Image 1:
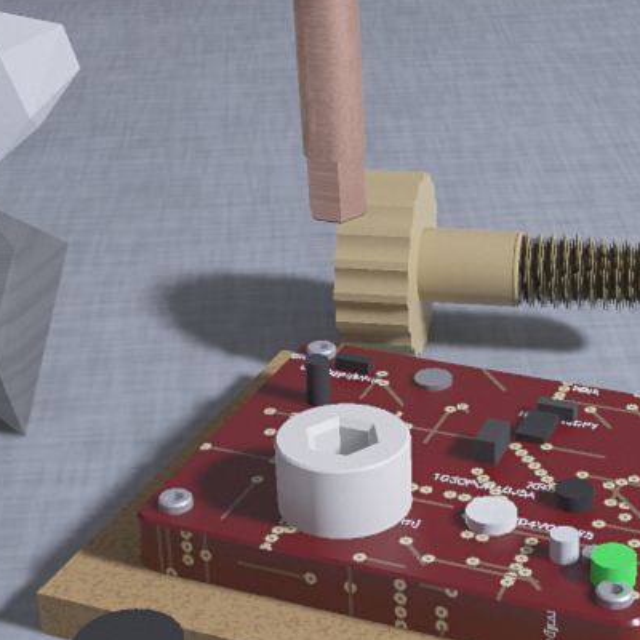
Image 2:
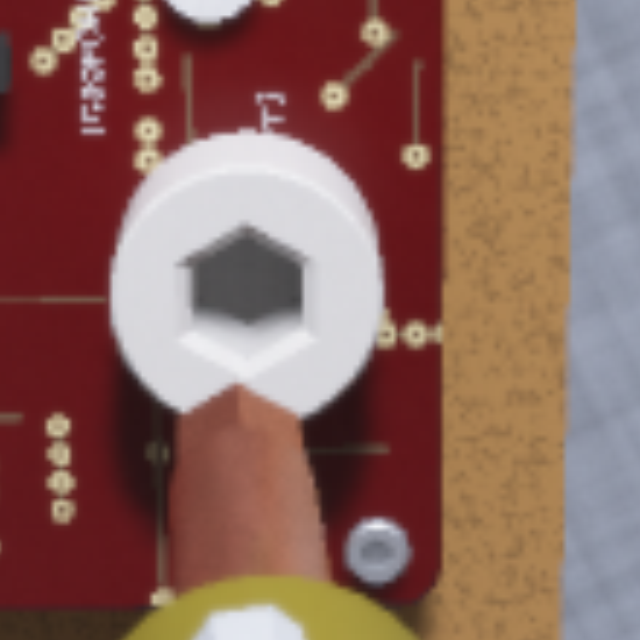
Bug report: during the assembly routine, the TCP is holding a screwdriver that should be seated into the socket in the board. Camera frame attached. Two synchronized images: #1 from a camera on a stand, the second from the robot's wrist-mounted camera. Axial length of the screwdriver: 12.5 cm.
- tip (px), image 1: (338, 212)
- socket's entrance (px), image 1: (342, 435)
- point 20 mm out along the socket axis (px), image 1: (337, 321)
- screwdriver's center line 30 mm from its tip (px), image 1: (326, 18)
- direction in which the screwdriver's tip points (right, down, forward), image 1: [0.04, 0.89, 0.45]
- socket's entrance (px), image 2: (246, 301)
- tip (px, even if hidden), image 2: (237, 446)
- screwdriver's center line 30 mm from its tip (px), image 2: (254, 611)
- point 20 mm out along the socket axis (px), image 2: (243, 377)
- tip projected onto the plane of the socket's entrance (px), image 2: (243, 292)
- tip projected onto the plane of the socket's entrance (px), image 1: (346, 436)
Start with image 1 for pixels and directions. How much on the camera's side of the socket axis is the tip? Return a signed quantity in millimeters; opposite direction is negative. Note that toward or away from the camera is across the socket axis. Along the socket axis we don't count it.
0.1
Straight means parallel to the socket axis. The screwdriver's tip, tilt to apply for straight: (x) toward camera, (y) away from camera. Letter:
x
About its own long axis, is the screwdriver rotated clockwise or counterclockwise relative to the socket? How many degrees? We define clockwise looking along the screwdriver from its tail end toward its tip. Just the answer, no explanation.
0°
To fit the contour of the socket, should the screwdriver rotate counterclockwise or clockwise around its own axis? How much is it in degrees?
0°
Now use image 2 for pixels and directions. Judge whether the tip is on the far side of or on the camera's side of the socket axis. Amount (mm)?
camera's side, 0.7 mm
